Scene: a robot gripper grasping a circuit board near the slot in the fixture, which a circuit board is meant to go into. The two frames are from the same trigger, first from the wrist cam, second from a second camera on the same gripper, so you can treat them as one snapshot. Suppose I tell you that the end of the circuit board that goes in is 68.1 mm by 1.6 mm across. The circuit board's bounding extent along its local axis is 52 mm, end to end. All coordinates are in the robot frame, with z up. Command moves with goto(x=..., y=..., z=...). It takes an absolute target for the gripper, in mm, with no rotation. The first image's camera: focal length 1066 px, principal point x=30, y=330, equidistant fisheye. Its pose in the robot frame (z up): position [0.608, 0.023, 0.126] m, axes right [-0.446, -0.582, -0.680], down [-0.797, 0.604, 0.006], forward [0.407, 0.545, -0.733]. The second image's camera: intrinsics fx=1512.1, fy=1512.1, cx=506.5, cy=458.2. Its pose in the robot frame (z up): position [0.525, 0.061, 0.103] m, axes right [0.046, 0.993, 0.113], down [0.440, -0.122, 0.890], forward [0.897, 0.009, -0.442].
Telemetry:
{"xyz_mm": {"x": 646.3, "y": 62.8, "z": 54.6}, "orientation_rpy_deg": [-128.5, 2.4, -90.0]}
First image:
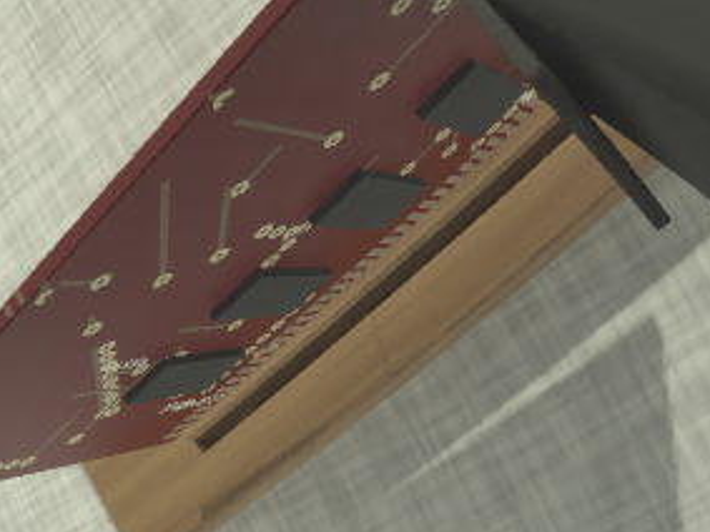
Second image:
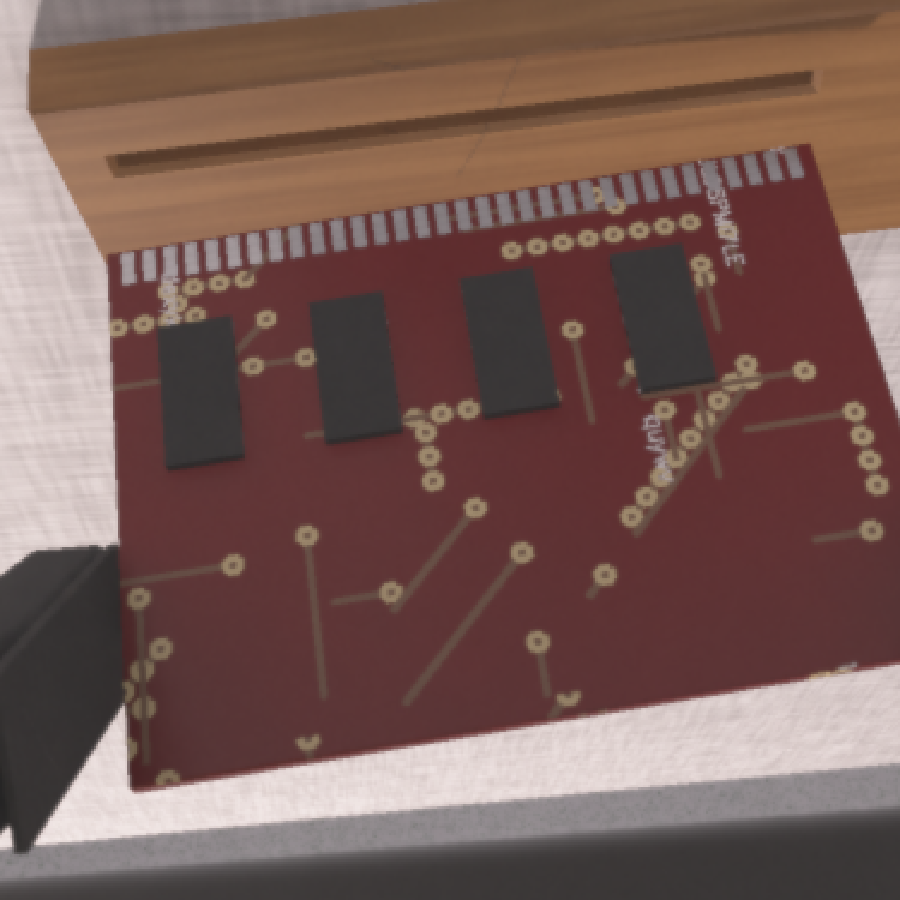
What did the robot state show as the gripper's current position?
{"x": 646.3, "y": 62.8, "z": 54.6}

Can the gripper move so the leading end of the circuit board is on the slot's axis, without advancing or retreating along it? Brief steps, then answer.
Now at {"x": 646.3, "y": 62.8, "z": 54.6}
Move by {"x": -1.4, "y": 1.4, "z": 0.0}
x: 646.3 - 1.4 = 644.9
y: 62.8 + 1.4 = 64.2
z: 54.6 + 0.0 = 54.6
Answer: goto(x=644.9, y=64.2, z=54.6)

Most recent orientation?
[-128.5, 2.4, -90.0]
